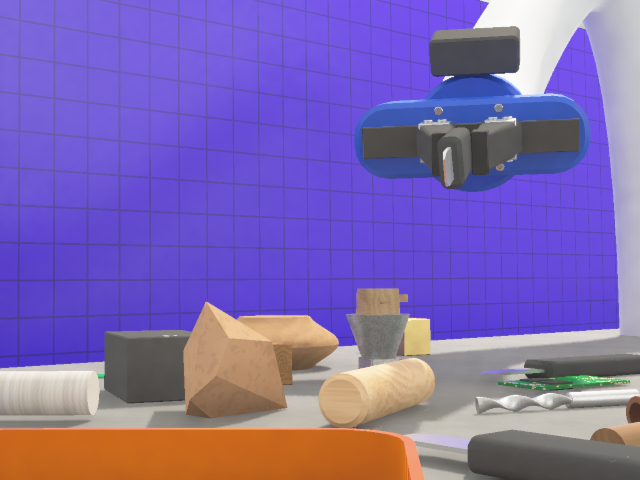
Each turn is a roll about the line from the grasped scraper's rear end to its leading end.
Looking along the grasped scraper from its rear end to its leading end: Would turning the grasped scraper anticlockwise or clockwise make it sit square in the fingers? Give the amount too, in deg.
3 deg anticlockwise
